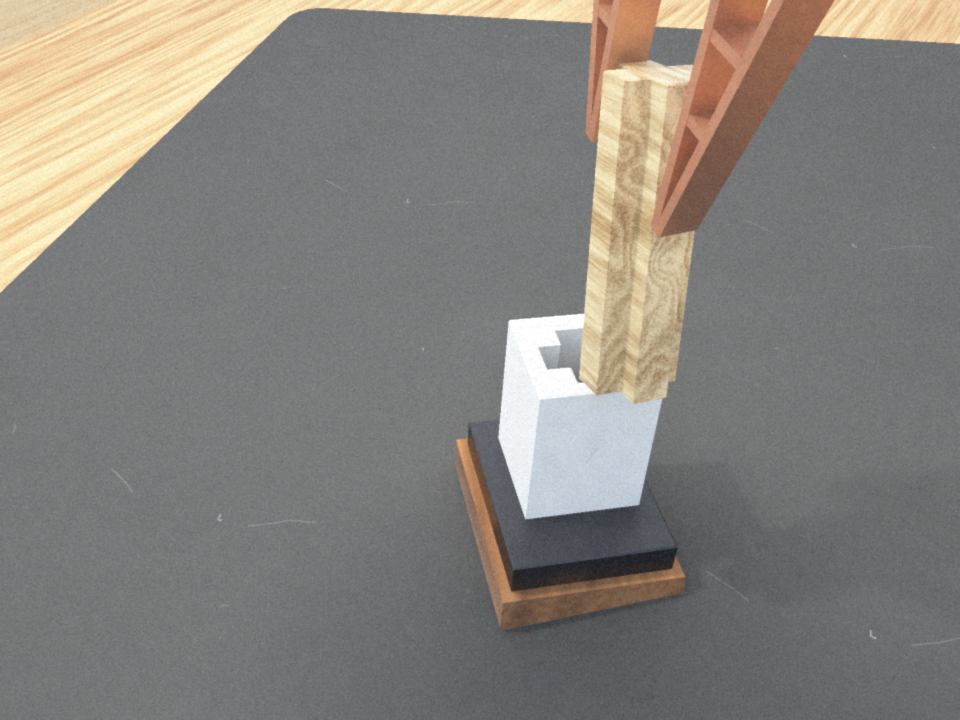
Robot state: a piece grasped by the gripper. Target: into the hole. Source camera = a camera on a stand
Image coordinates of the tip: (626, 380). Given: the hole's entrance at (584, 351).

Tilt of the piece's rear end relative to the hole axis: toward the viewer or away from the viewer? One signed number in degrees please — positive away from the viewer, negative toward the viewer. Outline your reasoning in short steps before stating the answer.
If it were straight, the piece would be seen about 51° from end-on
It's seen about 61° from end-on
Its rear end leans 61 - 51 = 10° away from the viewer, so its tip points toward the viewer
So: +10
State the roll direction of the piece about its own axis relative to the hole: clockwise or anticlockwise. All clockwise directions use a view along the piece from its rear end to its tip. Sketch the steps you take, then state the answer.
Across its tip, its midline runs from (587, 388) to (665, 373)
Matched to the hole, that would run from (584, 384) to (668, 377)
So it's rolled about 9° anticlockwise
So: anticlockwise
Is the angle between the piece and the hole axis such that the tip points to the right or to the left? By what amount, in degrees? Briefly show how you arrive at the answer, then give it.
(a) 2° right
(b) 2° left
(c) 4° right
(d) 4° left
Tip at (626, 380)
50 mm back along its center line: (648, 171)
If it were straight, that would be at (662, 189)
The difference has a component of 16.1 px to the left
At about 4.94 px/mm, that's 16.1 / 4.94 = 3.3 mm
Its rear end leans asin(3.3 / 50) = 4° that way, so its tip points to the right
So: c
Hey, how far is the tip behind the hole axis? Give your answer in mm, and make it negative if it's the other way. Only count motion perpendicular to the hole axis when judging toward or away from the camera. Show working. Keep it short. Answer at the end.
Tip at (626, 380), hole at (584, 351)
Gap along the axis ≈ 6.0 mm
Pushed straight in, it lands at (623, 400)
Its miss has a component of 41.8 px toward the viewer
Scale that way ≈ 2.57 px/mm
Offset = 41.8 / 2.57 = 16.3 mm
So: -16.3
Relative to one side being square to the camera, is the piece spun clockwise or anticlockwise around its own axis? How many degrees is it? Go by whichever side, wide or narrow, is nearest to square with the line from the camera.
anticlockwise, 32°
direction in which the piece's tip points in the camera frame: [-0.02, 0.88, 0.47]
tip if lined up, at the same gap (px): (587, 332)
